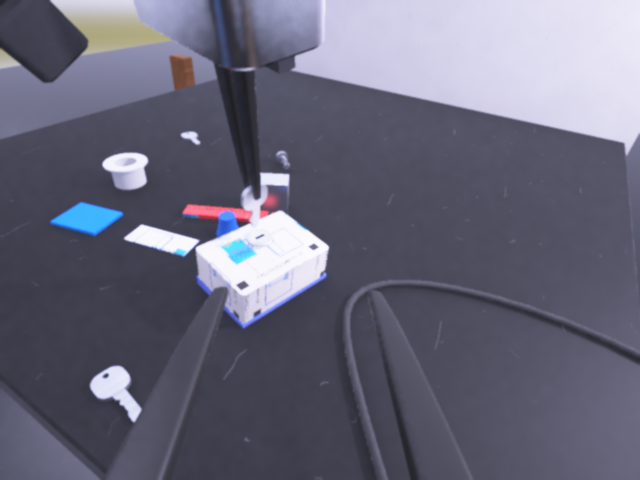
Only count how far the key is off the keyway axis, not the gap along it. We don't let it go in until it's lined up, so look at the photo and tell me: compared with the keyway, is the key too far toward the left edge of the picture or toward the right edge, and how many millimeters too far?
Toward the left edge, 4 mm
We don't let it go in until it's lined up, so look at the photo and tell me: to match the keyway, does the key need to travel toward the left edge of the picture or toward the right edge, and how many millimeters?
Toward the right edge, 4 mm
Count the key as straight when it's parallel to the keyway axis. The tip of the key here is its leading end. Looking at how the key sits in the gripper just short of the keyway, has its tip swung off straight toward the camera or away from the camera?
Its tip has swung 10° away from the camera.
